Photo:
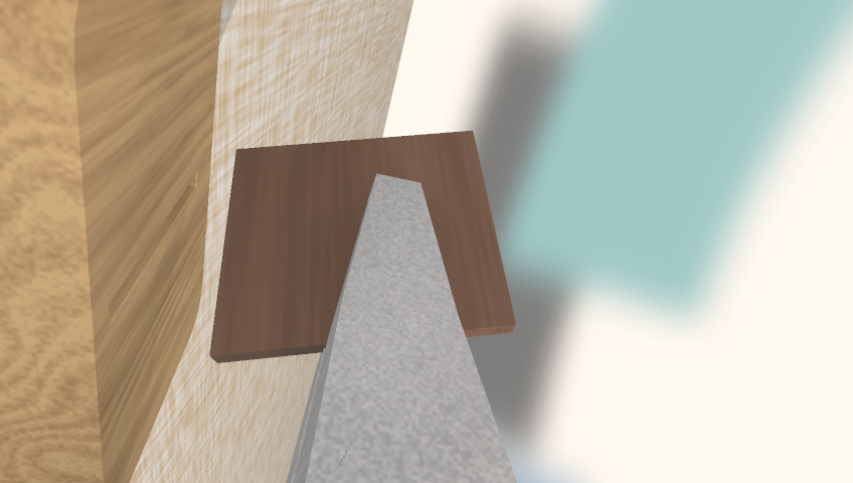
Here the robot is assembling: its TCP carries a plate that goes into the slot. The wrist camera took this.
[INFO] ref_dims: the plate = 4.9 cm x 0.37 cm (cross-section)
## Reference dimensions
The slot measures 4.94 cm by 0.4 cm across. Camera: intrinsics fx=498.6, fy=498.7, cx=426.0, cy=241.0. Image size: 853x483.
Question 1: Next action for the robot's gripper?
Tilt the plate's back end 14.8° toward the bottom of the picture and 11.2° to the far side, pivoting on its leading end. Turn it 25.0° clockwise, as seen from its back end. Then slide it straight in.
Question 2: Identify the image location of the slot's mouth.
(162, 233)
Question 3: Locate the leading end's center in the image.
(227, 243)
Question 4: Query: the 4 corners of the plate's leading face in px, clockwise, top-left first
(235, 149), (240, 160), (216, 363), (208, 356)
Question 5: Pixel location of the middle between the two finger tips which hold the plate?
(387, 204)
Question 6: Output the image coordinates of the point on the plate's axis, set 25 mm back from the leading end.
(350, 232)
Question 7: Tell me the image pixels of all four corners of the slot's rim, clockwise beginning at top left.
(197, 172), (196, 187), (110, 324), (109, 304)
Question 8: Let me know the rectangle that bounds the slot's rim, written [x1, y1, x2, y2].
[109, 172, 197, 324]
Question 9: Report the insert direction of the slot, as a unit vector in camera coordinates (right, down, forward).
[-0.96, -0.17, -0.24]
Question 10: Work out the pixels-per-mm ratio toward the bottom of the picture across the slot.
5.1
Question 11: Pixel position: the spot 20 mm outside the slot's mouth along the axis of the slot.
(267, 250)
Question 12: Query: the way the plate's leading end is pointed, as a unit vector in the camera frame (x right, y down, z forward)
[-0.99, 0.09, -0.06]
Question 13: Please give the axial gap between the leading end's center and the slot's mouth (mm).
12.1
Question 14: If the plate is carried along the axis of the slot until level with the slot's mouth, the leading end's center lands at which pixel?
(162, 233)
